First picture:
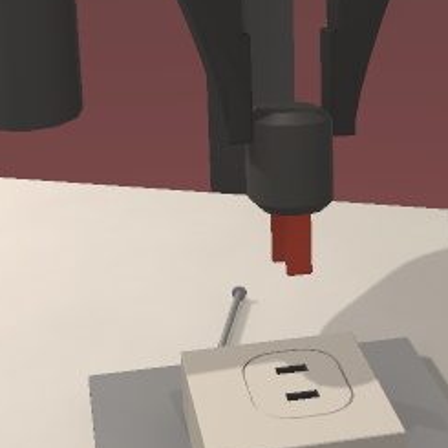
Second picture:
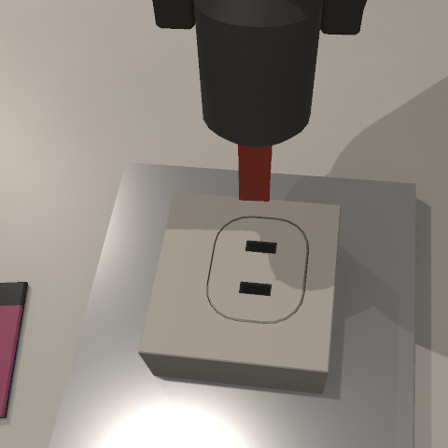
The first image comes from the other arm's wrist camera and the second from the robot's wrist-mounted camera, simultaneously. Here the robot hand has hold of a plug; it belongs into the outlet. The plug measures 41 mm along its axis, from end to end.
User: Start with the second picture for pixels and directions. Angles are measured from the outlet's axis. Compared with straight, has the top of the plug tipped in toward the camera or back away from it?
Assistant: It has tipped 10 degrees back away from the camera.
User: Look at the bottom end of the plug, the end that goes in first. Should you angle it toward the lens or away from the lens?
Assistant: away
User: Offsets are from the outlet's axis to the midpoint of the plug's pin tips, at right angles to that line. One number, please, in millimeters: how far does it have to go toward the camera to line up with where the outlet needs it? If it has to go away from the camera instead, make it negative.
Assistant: +4.4 mm
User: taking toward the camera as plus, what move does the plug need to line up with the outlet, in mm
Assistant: +4.4 mm
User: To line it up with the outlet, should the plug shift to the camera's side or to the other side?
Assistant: the camera's side
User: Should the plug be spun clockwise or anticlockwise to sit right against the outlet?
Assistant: clockwise
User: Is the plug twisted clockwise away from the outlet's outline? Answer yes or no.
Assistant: No
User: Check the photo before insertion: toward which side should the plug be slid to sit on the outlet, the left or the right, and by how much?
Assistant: The left, 0.7 mm
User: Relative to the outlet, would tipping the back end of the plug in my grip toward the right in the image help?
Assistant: No
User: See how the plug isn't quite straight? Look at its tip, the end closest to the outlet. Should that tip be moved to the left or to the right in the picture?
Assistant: Right
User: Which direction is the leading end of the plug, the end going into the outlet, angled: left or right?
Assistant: left
